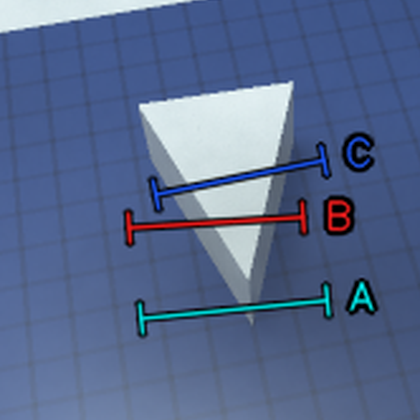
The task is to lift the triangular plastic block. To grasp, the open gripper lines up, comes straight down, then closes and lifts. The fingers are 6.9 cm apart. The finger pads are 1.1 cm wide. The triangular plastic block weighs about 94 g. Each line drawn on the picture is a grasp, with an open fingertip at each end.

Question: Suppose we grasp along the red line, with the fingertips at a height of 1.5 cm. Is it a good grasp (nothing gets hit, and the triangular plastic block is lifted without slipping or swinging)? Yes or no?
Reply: Yes
